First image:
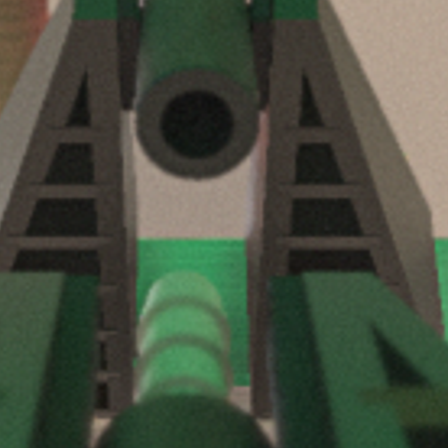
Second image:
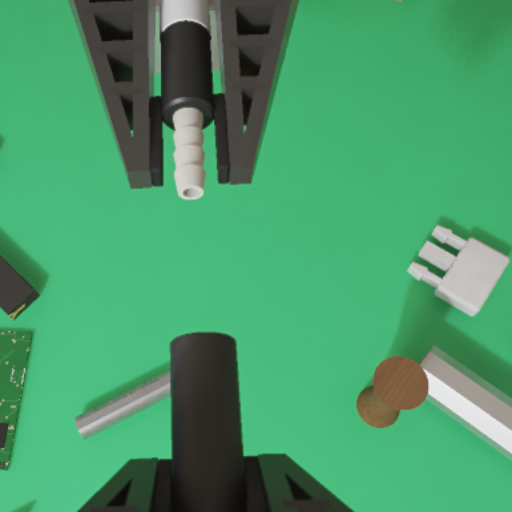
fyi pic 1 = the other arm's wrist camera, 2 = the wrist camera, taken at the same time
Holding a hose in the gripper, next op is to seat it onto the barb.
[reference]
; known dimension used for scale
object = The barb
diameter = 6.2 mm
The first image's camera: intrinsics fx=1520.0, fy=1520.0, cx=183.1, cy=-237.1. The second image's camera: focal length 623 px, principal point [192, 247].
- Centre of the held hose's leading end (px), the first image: [197, 124]
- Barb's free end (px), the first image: [183, 303]
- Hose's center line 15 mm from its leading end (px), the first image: [195, 55]
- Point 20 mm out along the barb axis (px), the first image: [183, 175]
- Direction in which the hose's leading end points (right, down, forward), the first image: [0.00, 0.22, -0.98]
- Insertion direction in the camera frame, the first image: [0.00, 0.17, -0.98]
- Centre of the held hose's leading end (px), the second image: [203, 341]
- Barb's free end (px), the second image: [190, 192]
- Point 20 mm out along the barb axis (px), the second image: [194, 287]
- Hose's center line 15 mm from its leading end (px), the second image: [206, 433]
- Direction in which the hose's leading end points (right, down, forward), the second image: [-0.03, -0.90, 0.44]
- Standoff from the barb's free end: 30 mm
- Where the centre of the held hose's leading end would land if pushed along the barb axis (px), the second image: [197, 192]
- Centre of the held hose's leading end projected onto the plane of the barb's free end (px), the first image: [201, 303]
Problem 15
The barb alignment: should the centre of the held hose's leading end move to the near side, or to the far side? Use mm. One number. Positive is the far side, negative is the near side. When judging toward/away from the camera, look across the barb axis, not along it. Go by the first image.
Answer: 0
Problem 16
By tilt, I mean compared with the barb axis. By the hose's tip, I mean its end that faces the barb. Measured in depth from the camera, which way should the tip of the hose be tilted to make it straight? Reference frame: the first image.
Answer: Toward the camera
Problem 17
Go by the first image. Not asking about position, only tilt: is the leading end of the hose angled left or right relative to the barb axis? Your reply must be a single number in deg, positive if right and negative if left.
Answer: 0
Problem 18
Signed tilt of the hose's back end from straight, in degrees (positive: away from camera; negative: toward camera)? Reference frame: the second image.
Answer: +2°
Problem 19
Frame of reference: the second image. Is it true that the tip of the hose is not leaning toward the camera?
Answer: No
